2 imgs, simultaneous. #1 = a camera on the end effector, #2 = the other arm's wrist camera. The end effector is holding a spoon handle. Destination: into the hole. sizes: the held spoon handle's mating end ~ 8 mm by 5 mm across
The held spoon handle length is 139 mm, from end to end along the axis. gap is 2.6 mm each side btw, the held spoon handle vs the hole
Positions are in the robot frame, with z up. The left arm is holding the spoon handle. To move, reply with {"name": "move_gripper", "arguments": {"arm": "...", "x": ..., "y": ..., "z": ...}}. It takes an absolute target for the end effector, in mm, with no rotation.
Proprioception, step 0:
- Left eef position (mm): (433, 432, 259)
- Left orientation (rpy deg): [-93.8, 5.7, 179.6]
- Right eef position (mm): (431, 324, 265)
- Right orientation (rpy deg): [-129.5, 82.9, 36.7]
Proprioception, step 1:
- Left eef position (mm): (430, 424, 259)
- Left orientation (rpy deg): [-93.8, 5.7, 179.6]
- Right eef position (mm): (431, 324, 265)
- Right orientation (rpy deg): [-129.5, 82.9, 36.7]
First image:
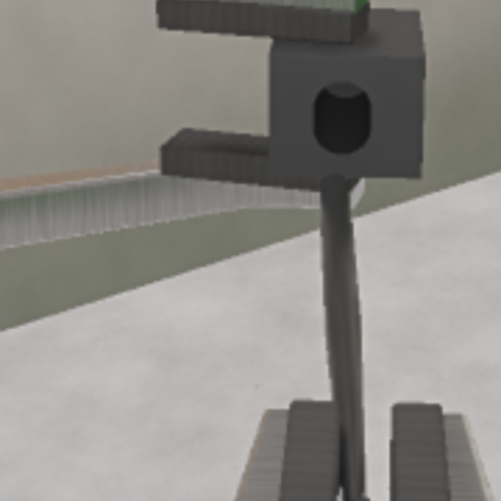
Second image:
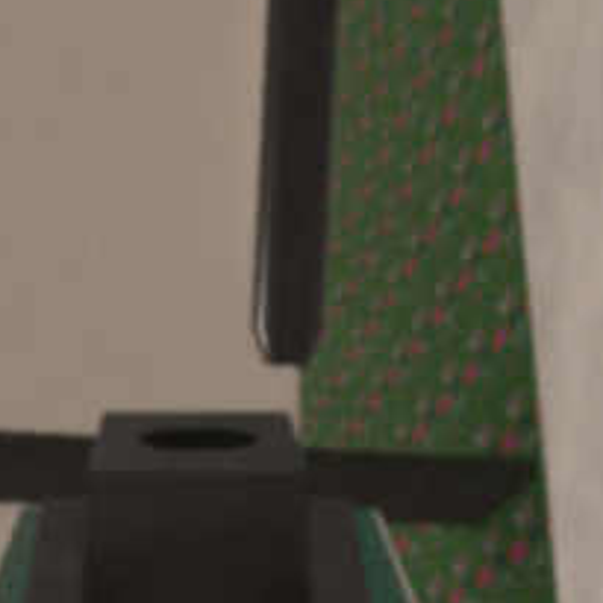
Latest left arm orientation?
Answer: [-93.8, 5.7, 179.6]

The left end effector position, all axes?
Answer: (430, 424, 259)
